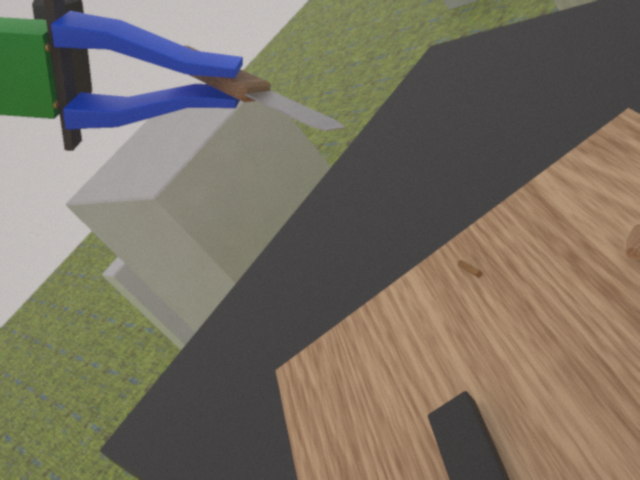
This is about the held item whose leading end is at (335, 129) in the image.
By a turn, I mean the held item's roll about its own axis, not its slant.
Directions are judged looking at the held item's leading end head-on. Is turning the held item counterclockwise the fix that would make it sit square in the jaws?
Yes
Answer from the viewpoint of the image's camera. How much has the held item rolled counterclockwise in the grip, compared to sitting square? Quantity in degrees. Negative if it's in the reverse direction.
-9
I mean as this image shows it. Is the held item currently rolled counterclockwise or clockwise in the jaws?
Clockwise
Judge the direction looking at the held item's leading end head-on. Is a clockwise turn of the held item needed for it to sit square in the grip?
No
